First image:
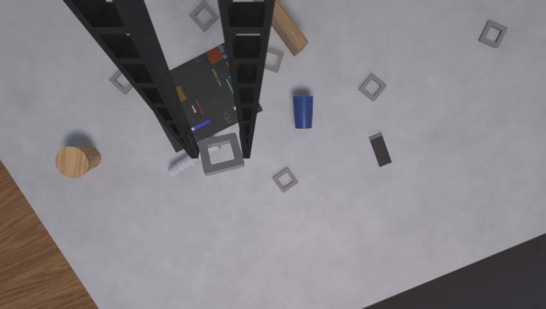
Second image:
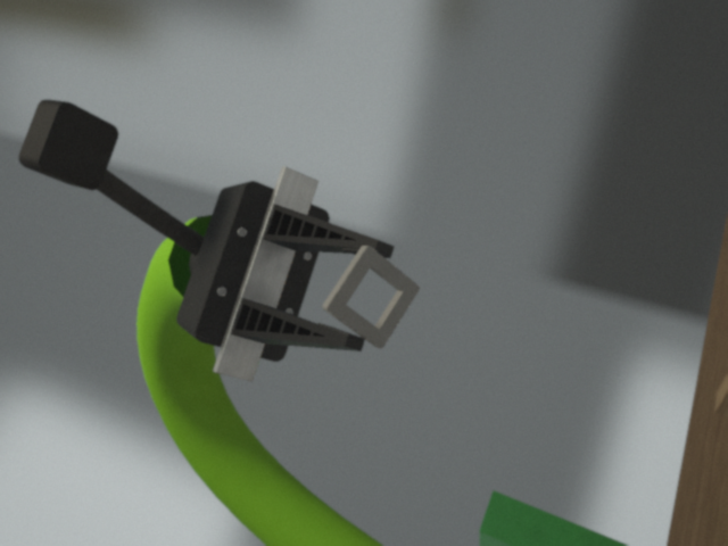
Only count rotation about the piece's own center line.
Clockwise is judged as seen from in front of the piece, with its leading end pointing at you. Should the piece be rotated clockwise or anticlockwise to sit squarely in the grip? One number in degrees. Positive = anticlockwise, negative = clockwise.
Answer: 16.5

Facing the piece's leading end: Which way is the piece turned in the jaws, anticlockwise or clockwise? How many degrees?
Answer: 16.5 degrees clockwise

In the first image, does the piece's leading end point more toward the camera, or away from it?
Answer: away
